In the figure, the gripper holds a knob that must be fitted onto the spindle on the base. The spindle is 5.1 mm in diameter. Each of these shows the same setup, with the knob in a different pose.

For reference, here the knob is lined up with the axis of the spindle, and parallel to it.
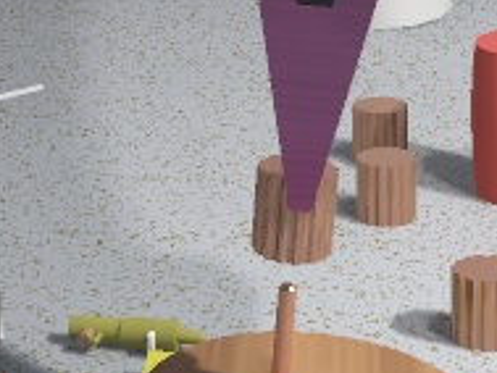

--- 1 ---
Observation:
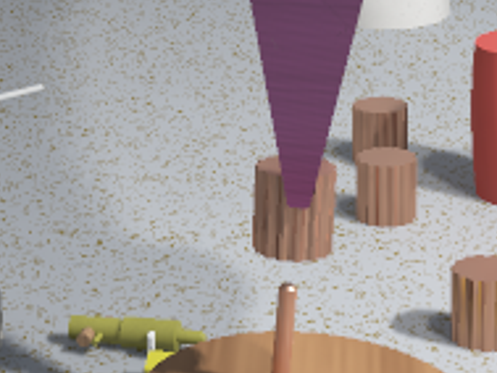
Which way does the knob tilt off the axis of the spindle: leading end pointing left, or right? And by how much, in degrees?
Right, 2°
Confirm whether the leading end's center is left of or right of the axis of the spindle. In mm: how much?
Right, 0.2 mm
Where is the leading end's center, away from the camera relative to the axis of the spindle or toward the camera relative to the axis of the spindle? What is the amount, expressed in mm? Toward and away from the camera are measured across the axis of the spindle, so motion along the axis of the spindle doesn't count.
Away, 3.6 mm
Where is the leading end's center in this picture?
(292, 248)
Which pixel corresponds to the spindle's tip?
(288, 284)
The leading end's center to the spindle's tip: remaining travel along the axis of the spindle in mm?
8.9 mm

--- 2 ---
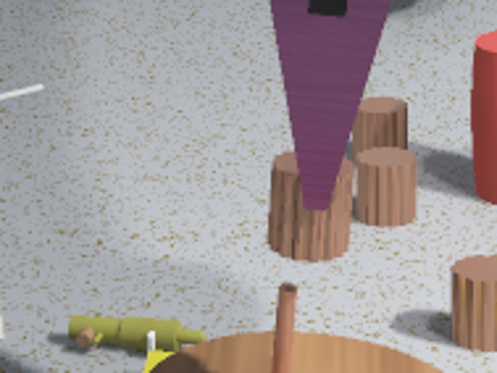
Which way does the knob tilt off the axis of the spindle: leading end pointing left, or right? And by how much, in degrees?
Right, 1°
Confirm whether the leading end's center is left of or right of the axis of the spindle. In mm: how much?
Right, 4.3 mm
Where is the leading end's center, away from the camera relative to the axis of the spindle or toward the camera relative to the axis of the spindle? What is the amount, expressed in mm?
Toward, 2.8 mm
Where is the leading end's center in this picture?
(307, 244)
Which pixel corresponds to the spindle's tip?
(288, 284)
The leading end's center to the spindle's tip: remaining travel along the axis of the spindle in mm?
13.0 mm

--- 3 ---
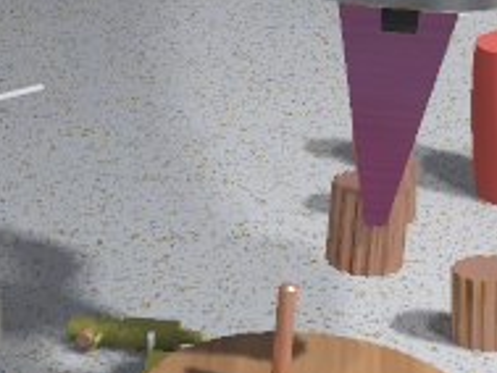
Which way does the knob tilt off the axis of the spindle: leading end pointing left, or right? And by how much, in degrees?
0°
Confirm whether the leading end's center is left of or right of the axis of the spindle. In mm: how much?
Right, 20.0 mm
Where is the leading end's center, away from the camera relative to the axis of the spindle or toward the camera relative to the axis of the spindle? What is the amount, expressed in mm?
Away, 20.5 mm
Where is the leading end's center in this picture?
(363, 261)
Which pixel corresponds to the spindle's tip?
(288, 284)
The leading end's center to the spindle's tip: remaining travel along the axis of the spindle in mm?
0.2 mm

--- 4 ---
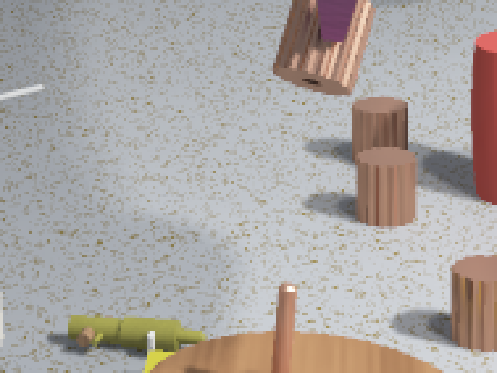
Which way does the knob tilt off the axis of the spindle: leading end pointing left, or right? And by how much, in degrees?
Left, 11°
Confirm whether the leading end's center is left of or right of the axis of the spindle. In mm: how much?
Right, 1.7 mm
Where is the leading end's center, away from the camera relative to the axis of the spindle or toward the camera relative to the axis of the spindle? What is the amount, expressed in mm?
Away, 0.2 mm
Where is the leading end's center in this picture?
(312, 82)
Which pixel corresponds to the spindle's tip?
(288, 284)
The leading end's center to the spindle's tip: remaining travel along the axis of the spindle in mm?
57.3 mm
